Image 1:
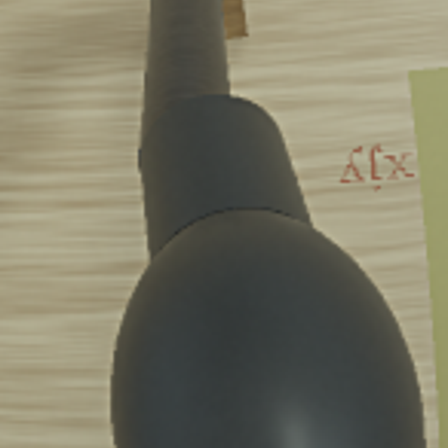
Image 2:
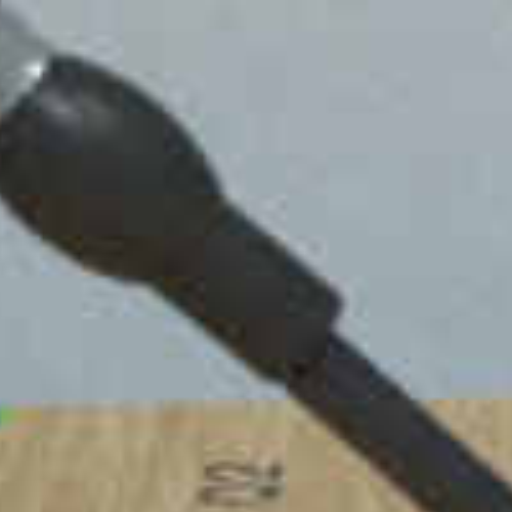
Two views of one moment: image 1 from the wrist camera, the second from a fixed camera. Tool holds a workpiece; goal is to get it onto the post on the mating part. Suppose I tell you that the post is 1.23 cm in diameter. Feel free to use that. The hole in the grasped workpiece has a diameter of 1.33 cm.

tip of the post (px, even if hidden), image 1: x=186, y=165
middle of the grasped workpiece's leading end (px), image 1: x=212, y=155
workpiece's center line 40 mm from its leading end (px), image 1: x=260, y=382
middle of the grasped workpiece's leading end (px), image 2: x=304, y=338
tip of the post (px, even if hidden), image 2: x=303, y=353
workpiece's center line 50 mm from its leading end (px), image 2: x=57, y=135
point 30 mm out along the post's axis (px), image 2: x=161, y=229
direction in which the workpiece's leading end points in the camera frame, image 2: [0.66, 0.66, 0.35]
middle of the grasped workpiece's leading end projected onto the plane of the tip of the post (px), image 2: x=315, y=348
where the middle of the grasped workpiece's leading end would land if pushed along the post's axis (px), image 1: x=211, y=145
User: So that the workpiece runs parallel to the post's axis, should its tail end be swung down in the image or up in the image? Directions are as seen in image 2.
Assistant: up
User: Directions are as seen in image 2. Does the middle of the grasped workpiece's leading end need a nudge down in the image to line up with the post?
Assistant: yes
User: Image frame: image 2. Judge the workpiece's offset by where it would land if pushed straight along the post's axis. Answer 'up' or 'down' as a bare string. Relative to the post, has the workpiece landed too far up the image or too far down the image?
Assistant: up
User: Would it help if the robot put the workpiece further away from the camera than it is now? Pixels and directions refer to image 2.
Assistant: Yes
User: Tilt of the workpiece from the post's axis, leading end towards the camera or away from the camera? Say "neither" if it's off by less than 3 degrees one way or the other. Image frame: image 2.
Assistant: away
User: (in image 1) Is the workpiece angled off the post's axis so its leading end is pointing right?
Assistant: no
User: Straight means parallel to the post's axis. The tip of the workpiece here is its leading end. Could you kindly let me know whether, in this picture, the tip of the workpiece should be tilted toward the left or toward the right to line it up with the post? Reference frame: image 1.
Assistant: The tip should be tilted toward the right.
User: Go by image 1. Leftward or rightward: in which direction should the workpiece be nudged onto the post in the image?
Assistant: Leftward
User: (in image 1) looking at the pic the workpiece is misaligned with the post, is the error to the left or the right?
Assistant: to the right
